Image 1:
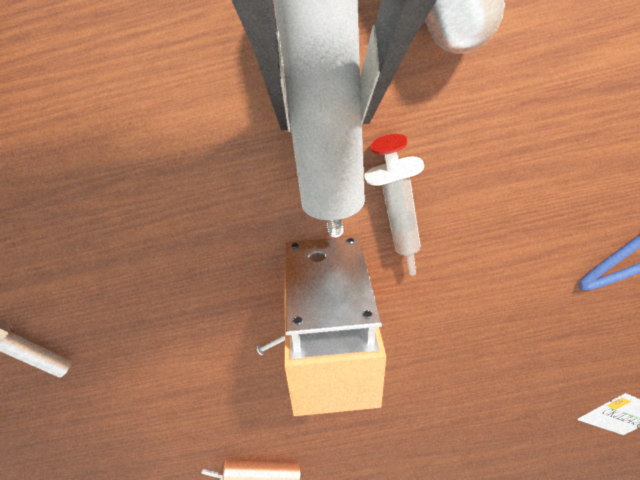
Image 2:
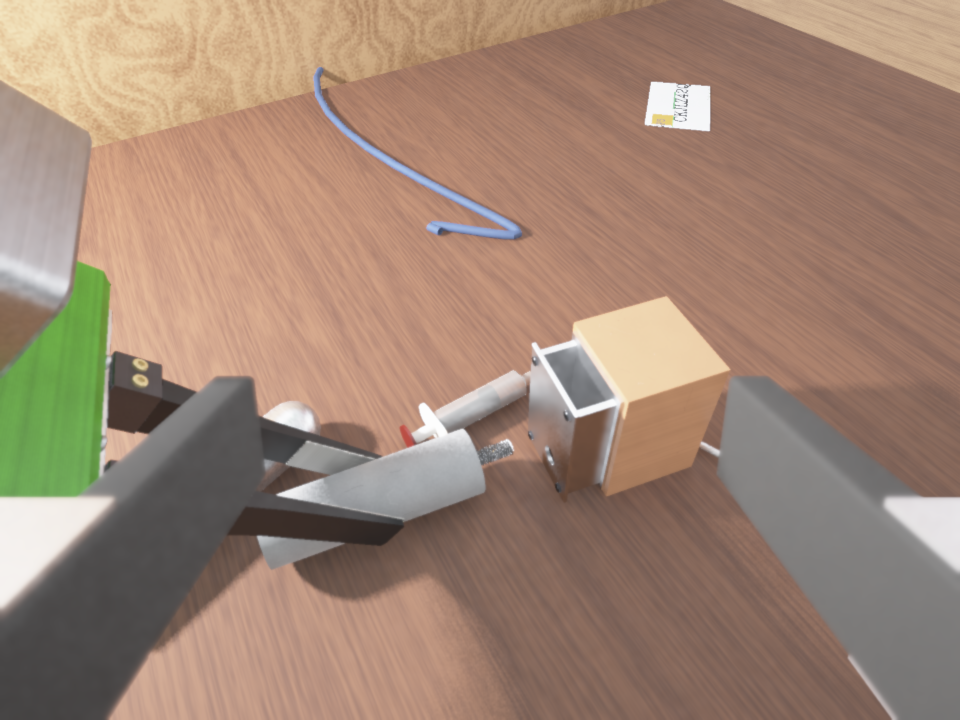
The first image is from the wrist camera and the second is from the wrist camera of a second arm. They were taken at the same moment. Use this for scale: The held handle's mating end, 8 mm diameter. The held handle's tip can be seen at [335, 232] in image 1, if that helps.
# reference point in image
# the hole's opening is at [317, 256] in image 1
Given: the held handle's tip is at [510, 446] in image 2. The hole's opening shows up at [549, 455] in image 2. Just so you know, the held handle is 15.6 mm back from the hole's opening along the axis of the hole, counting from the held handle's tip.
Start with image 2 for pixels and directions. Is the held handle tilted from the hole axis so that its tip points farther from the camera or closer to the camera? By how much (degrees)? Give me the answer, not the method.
farther, 2°

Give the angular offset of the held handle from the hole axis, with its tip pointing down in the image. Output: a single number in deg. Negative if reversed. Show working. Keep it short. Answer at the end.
Tip at [510, 446]
50 mm back along its center line: [410, 483]
If it were straight, that would be at [408, 479]
The difference has a component of 3.6 px down in the image
At about 2.23 px/mm, that's 3.6 / 2.23 = 1.6 mm
Its back end leans asin(1.6 / 50) = 2° that way, so its tip points up in the image
Answer: -2

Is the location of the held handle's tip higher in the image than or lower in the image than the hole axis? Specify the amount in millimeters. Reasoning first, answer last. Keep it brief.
Tip at [510, 446], hole at [549, 455]
Gap along the axis ≈ 15.6 mm
Pushed straight in, it lands at [540, 437]
Its miss has a component of 19.8 px up in the image
Scale that way ≈ 2.14 px/mm
Offset = 19.8 / 2.14 = 9.3 mm
Answer: higher, 9.3 mm

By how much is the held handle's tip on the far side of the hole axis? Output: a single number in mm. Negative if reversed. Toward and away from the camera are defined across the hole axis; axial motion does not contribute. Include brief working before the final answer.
Image 2: tip at [510, 446], hole at [549, 455]
Image 1: tip at [335, 232], hole at [317, 256]
Let g be the gap along the axis, d the offset away from image 2's camera, and s the offset downward in image 2
s ≈ -9.2 mm
In image 2 it looks 16.3 mm out along the axis: 0.96 g + 0.28 d = 16.3
In image 1 it looks 10.6 mm across the axis (right is positive): 0.5 d - 0.87 s = 10.6
Solving: g = 15.5 mm, d = 5.2 mm
Answer: +5.2
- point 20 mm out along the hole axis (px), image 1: [315, 226]
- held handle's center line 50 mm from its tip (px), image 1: [327, 144]
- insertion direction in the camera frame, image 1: [0.05, 0.79, 0.61]
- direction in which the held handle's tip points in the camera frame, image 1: [0.09, 0.77, 0.63]
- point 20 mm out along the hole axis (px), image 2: [510, 468]
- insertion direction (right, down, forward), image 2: [0.94, -0.27, 0.21]
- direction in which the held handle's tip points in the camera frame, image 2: [0.92, -0.29, 0.26]
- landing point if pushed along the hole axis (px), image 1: [336, 255]

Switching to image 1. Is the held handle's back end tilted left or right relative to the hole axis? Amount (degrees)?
left, 3°

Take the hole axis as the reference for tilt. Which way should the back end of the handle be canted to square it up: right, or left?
It should be canted right.
